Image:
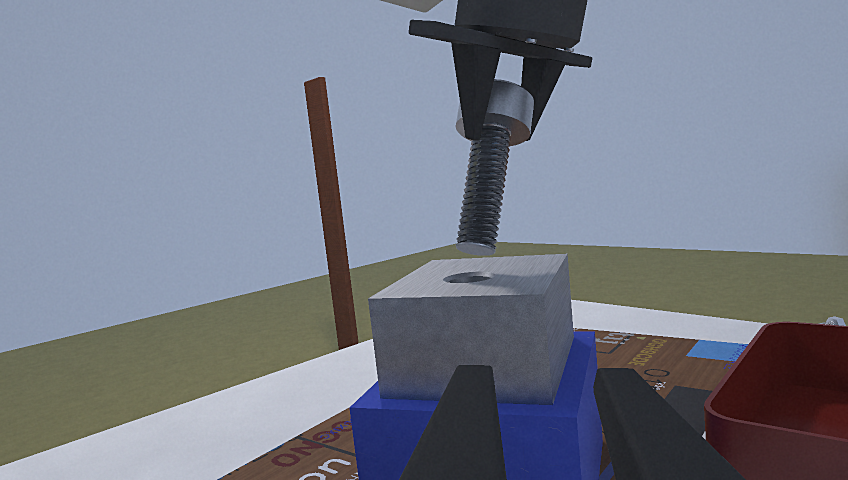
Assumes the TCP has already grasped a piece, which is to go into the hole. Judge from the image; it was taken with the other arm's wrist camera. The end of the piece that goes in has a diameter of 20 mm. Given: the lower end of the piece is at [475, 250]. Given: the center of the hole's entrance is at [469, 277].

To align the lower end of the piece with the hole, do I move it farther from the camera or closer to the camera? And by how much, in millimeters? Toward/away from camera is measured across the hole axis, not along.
Hard to tell from this view: somewhere between 6.0 mm closer and 4.0 mm farther. I'd look again from closer, or from another side.
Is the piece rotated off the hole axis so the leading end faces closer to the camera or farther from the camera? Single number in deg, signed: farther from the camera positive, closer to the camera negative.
-24
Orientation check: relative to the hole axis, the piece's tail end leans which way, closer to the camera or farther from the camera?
farther
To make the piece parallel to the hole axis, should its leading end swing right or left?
right
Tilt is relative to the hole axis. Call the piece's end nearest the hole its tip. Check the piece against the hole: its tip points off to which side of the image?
Left
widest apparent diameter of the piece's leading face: 38 px
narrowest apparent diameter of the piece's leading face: 9 px
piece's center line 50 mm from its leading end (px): [489, 155]
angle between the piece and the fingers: 30°
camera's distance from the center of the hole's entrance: 28.6 cm
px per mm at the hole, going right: 2.1
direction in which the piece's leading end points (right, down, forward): [-0.16, 0.95, -0.25]
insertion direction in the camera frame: [0.11, 0.99, 0.13]
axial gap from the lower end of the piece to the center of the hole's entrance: 12.0 mm
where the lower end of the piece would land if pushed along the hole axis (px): [477, 274]
